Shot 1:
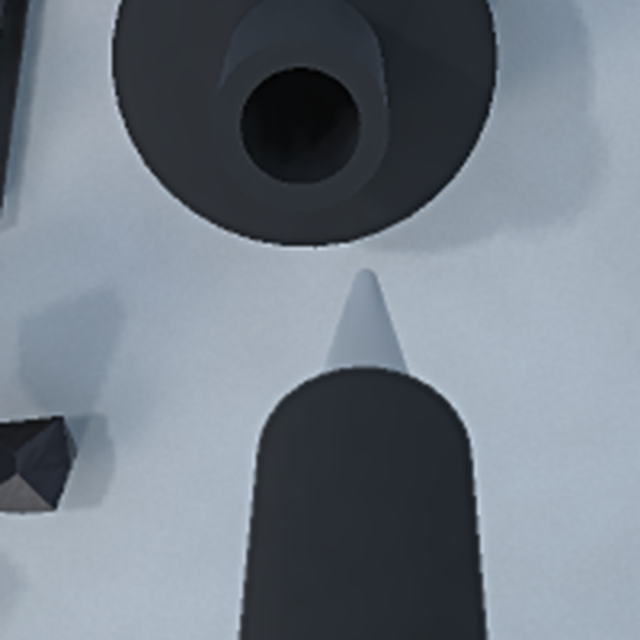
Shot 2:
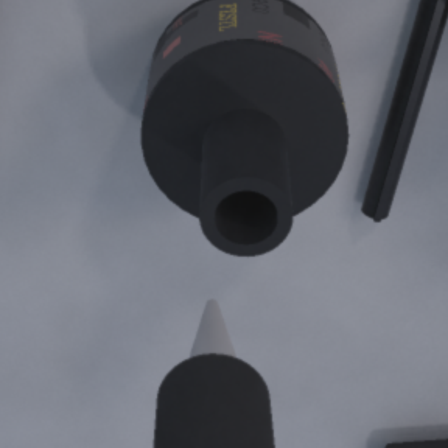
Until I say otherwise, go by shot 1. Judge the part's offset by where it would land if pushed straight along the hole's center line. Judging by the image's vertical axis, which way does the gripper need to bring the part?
Up
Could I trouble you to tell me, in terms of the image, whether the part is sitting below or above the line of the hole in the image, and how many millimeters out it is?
Below, 5.9 mm
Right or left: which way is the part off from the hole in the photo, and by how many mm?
Right, 7.0 mm
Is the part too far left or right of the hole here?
right
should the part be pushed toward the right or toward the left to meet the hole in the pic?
toward the left
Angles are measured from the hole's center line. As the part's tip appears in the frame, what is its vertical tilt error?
Tip tilted up
